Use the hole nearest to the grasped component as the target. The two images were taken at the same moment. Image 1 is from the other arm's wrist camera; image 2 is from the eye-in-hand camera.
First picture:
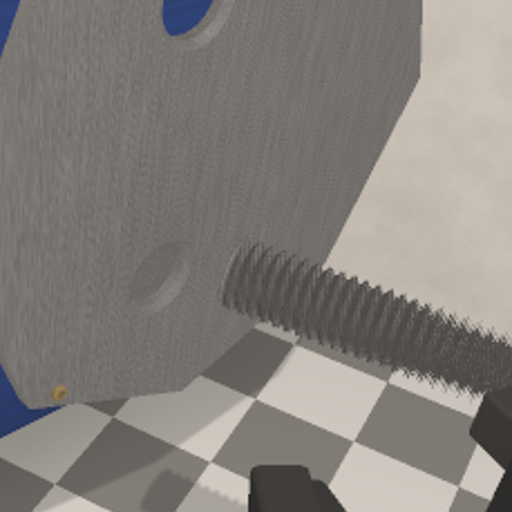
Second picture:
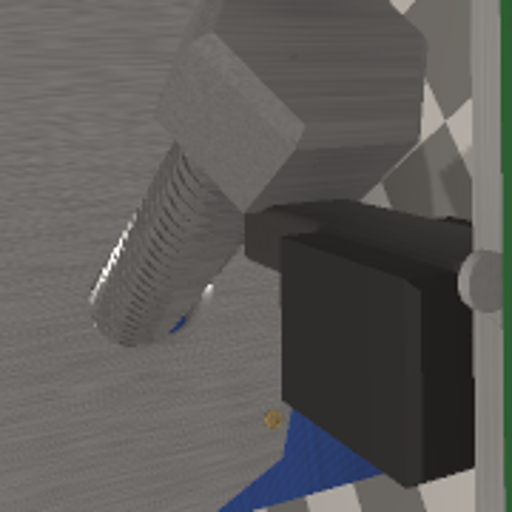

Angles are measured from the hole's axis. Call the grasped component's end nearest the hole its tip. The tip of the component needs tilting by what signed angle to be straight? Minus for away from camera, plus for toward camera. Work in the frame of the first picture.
-15°
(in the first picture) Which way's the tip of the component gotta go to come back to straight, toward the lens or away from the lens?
Away
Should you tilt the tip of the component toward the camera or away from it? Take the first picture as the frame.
away
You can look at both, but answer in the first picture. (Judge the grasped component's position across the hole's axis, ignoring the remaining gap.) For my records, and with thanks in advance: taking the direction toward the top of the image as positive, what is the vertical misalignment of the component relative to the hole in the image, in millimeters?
+13 mm
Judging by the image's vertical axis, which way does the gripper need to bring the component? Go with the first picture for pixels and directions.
Down
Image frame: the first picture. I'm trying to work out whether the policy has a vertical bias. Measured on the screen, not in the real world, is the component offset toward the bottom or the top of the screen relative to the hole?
Top
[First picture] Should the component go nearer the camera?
No
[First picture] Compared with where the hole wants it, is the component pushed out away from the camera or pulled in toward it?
Pulled in
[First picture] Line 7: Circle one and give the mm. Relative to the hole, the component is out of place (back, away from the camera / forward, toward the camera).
Forward, toward the camera, 13 mm
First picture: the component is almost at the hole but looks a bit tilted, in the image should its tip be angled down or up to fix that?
its tip should be angled up.
